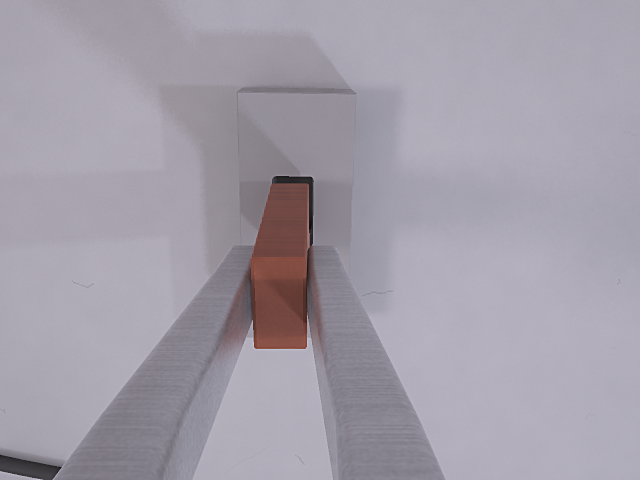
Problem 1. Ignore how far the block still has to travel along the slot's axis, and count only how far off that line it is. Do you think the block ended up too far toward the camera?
No

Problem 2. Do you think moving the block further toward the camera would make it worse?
No

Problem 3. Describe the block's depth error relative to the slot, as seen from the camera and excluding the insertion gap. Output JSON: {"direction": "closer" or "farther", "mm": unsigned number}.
{"direction": "farther", "mm": 1}

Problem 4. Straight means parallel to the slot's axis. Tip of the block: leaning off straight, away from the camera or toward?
Toward

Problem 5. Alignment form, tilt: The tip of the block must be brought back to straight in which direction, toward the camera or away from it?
The tip must be brought back 2° away from the camera.

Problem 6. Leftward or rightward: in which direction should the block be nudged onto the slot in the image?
Rightward

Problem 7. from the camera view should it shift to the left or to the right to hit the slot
to the right

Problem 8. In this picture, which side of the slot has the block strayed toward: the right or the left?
It has strayed toward the left.
